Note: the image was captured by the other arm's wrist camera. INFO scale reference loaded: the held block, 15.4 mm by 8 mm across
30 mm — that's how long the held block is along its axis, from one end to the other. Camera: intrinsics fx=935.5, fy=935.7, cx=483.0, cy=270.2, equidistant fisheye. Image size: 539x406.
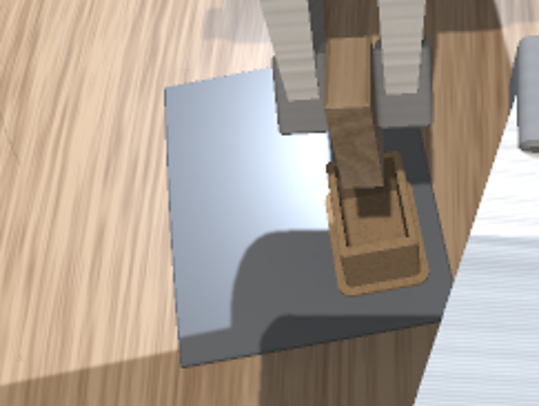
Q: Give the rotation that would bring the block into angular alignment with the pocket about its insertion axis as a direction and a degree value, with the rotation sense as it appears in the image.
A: anticlockwise 9 deg

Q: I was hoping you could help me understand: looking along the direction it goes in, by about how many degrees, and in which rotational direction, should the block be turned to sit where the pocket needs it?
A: 9° counterclockwise

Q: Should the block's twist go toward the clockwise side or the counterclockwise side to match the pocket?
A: counterclockwise

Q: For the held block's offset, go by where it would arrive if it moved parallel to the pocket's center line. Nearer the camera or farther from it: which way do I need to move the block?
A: Farther from it.

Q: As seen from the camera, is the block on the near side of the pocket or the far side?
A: near

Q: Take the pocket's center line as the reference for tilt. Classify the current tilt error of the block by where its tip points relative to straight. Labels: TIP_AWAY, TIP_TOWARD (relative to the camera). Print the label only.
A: TIP_AWAY

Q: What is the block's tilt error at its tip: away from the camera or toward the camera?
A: The tip is off by 2° away from the camera.

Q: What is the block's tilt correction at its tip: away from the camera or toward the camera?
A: The tip needs 2° toward the camera.
